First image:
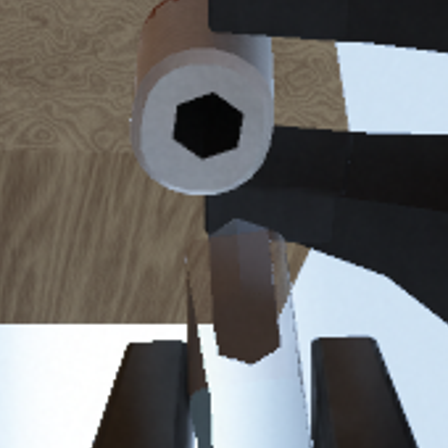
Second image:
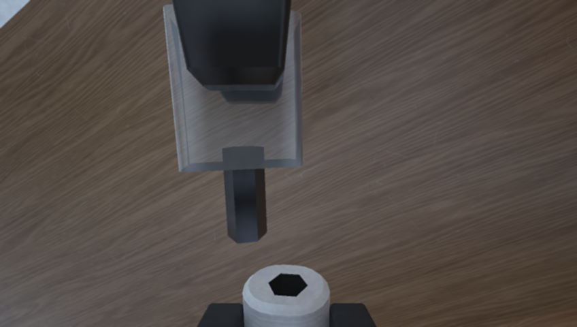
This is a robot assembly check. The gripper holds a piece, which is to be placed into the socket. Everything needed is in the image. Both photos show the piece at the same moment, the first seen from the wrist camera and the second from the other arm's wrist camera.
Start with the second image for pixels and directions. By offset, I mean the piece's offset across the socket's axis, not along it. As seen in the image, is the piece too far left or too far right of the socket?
Too far left

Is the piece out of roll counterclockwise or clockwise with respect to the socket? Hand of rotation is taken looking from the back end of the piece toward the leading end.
Counterclockwise

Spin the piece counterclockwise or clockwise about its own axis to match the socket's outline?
Clockwise

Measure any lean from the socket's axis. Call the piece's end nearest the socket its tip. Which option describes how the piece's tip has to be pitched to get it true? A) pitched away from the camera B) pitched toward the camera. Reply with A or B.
B

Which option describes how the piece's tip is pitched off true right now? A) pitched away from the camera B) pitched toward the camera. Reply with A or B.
A

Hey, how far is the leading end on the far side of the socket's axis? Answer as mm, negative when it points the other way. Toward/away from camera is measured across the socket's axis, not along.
-3

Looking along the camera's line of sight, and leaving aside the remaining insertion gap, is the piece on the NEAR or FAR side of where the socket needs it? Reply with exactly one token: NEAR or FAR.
NEAR
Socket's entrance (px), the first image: [207, 126]
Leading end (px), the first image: [240, 245]
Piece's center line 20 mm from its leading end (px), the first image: [249, 358]
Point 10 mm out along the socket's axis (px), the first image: [207, 172]
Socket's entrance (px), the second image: [287, 284]
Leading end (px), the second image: [247, 235]
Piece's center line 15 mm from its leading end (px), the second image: [243, 155]
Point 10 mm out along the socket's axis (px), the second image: [286, 238]
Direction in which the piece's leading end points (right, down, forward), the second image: [0.02, 0.99, 0.16]
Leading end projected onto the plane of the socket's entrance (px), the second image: [250, 296]
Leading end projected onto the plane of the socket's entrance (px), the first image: [239, 184]
